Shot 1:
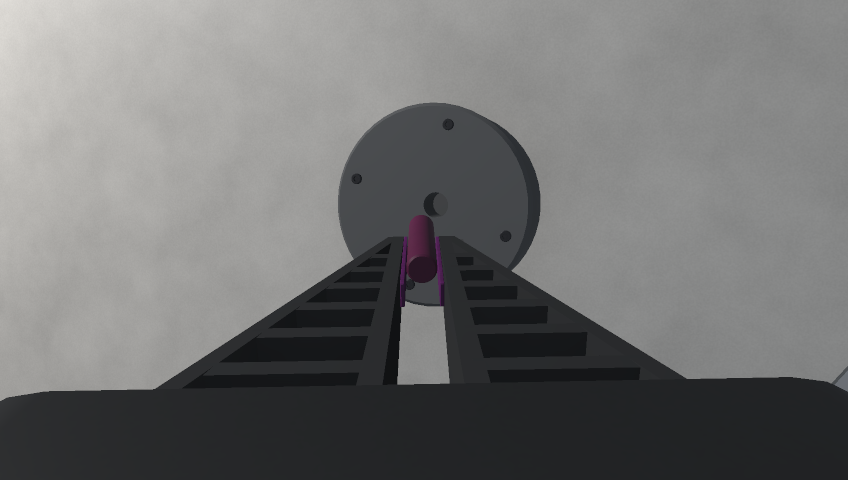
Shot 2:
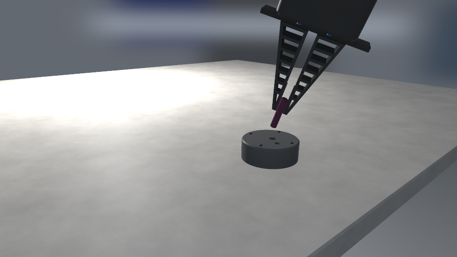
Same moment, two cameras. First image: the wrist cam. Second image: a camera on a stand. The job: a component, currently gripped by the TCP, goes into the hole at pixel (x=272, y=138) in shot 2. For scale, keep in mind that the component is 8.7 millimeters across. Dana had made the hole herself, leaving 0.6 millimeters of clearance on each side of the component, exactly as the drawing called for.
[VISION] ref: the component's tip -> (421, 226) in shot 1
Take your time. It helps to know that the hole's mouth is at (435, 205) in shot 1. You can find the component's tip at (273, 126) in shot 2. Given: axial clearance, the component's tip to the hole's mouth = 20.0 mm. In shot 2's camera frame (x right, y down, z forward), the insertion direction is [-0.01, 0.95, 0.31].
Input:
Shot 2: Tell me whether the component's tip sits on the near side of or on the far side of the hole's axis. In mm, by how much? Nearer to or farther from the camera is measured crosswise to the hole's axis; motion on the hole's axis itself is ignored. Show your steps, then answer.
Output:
Shot 2: tip at (273, 126), hole at (272, 138)
Shot 1: tip at (421, 226), hole at (435, 205)
Let g be the gap along the axis, d the offset away from shot 2's camera, and s the offset to the right in shot 2
s ≈ 0.0 mm
In shot 2 it looks 16.5 mm out along the axis: 0.94 g + 0.34 d = 16.5
In shot 1 it looks 6.7 mm across the axis (down is positive): -1.0 d + 0.02 s = 6.7
Solving: g = 20.0 mm, d = -6.7 mm
Final answer: near side, 6.7 mm
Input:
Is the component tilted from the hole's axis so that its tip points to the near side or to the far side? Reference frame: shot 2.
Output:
far side
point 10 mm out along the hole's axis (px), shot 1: (427, 206)
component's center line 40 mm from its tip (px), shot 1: (421, 264)
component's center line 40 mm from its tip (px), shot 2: (283, 101)
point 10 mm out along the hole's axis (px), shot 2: (272, 131)
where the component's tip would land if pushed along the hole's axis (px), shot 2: (272, 140)
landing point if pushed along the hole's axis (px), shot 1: (437, 222)
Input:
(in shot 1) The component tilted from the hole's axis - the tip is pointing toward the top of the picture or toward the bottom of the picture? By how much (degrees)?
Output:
up, 14°
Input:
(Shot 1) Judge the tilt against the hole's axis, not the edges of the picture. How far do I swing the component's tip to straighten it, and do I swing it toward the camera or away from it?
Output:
16°, toward the camera
